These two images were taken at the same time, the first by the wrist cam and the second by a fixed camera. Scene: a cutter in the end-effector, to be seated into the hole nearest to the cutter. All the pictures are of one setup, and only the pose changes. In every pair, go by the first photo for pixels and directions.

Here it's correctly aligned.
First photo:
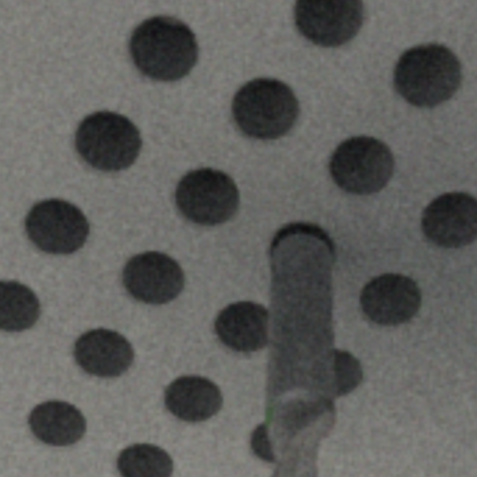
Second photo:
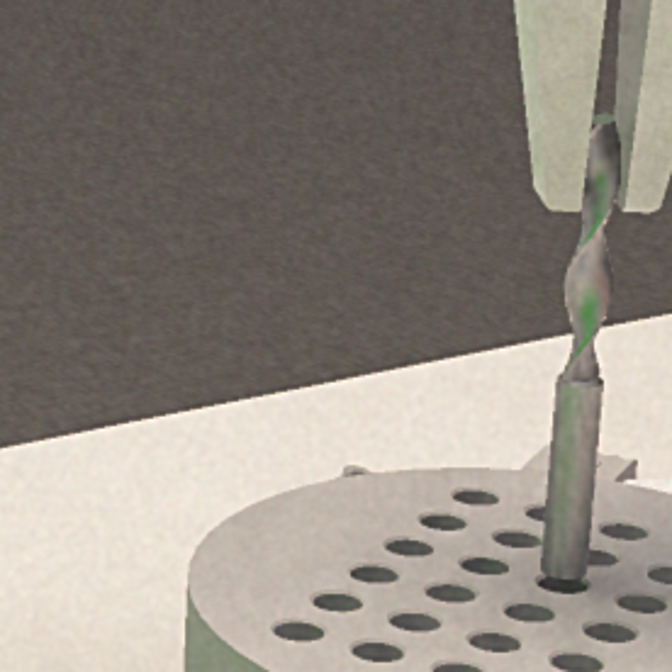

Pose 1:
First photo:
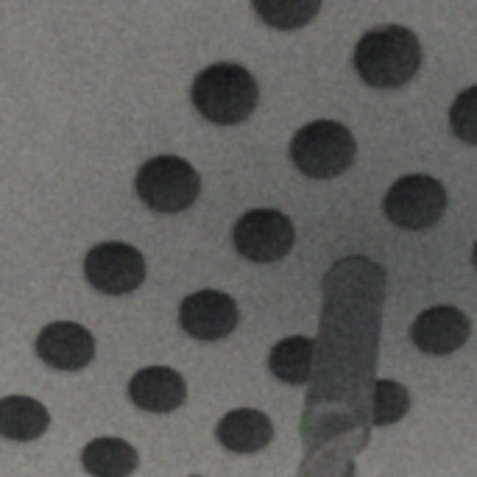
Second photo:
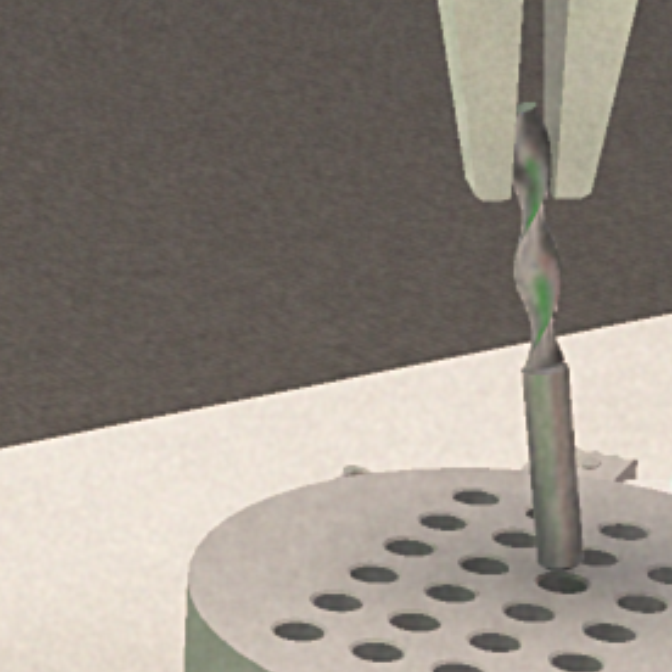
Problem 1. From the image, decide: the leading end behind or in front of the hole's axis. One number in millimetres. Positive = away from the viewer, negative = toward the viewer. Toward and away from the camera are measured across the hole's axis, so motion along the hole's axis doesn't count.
-2
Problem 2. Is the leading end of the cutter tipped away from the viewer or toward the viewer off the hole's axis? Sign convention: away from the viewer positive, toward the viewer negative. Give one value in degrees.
+4
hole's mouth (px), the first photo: (355, 286)
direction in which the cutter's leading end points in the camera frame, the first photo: [0.10, -0.53, 0.84]
